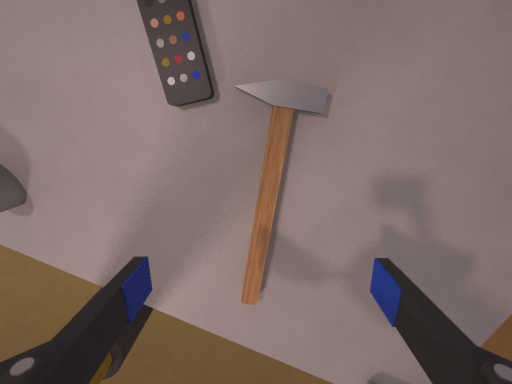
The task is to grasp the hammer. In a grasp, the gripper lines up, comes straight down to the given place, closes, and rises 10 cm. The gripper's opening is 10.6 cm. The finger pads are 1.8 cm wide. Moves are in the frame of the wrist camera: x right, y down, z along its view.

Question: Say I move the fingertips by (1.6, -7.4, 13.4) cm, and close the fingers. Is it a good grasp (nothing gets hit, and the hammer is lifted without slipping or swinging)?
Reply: Yes
